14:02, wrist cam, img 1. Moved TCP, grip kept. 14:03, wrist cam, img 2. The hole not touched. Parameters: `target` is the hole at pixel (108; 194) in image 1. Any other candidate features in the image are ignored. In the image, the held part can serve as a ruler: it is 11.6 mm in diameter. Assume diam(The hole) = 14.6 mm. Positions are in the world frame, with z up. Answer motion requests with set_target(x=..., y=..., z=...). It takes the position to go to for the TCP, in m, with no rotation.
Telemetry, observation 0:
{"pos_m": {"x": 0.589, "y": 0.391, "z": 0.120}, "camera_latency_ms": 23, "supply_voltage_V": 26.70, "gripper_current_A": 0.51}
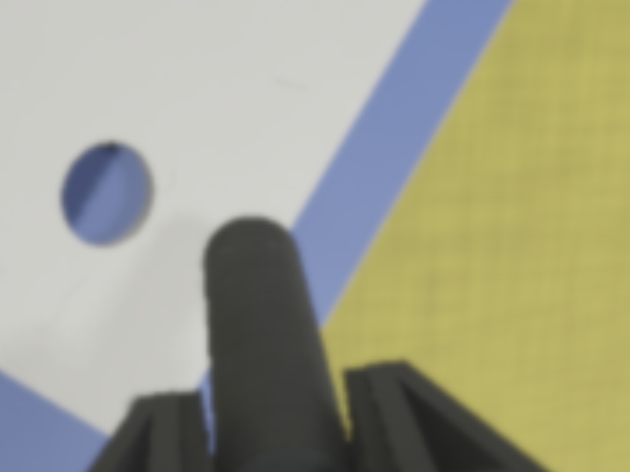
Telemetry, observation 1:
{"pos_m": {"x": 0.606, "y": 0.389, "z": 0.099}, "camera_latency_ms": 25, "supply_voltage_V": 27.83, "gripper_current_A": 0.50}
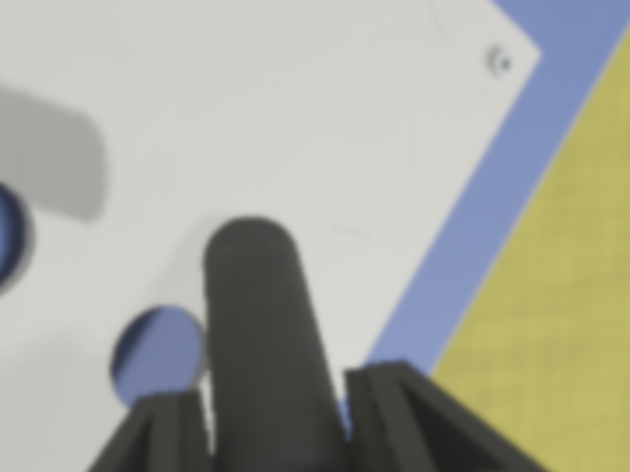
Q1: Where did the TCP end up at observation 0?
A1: {"x": 0.589, "y": 0.391, "z": 0.120}

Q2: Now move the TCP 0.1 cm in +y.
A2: set_target(x=0.606, y=0.390, z=0.099)
